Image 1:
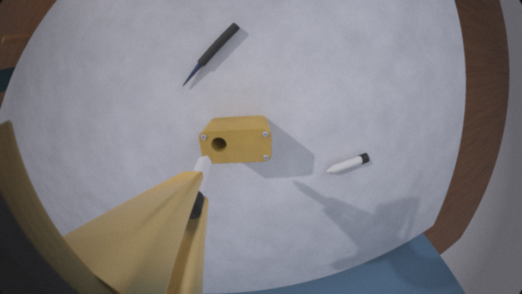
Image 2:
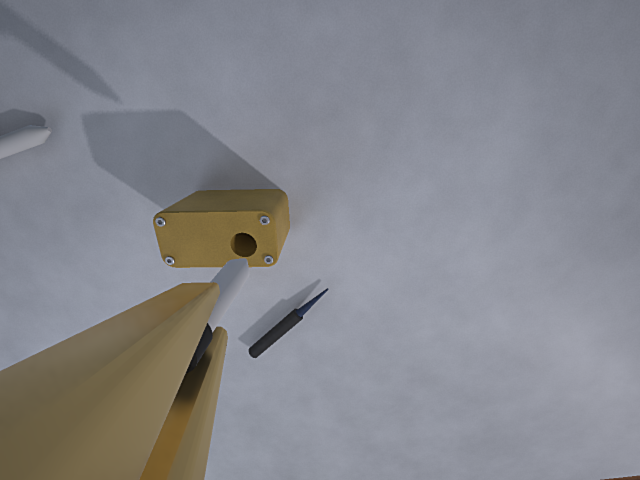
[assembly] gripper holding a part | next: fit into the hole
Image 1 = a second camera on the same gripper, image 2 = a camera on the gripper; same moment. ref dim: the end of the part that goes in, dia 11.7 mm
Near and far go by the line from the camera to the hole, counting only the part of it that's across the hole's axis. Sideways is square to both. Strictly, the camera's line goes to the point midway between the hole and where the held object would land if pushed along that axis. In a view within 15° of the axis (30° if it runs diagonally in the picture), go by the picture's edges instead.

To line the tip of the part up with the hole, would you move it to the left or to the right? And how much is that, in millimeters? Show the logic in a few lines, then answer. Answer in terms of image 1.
Tip at x=206, y=157, hole at x=218, y=144
Gap along the axis ≈ 22.7 mm
Pushed straight in, it lands at x=212, y=146
Its miss has a component of 5.5 px to the left
Scale that way ≈ 1.06 px/mm
Offset = 5.5 / 1.06 = 5.2 mm
=> Right, 5.2 mm
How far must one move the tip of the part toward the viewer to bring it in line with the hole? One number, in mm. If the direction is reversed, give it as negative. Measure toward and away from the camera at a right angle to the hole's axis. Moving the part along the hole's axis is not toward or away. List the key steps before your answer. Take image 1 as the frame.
Image 1: tip at x=206, y=157, hole at x=218, y=144
Image 2: tip at x=244, y=260, hole at x=243, y=245
Let g be the gap along the axis, d the offset away from image 1's camera, and s the offset to the right in image 1
s ≈ -5.2 mm
In image 1 it looks 13.5 mm out along the axis: 0.42 g + 0.91 d + 0.03 s = 13.5
In image 2 it looks 6.2 mm out along the axis: 0.47 g - 0.87 d + 0.11 s = 6.2
Solving: g = 22.8 mm, d = 4.5 mm
=> 4.5
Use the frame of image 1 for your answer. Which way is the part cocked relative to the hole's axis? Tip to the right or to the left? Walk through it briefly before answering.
Tip at x=206, y=157
20 mm back along its center line: x=202, y=169
If it were straight, that would be at x=200, y=169
The difference has a component of 1.4 px to the right
At about 1.35 px/mm, that's 1.4 / 1.35 = 1.0 mm
Its rear end leans asin(1.0 / 20) = 3° that way, so its tip points to the left
=> Left
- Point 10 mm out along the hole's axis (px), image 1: x=217, y=149
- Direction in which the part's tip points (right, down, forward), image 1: [-0.10, -0.40, 0.91]
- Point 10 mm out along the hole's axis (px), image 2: x=238, y=252
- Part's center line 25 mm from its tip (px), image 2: x=224, y=287
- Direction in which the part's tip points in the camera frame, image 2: [0.10, -0.37, 0.92]
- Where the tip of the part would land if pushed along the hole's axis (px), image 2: x=255, y=242
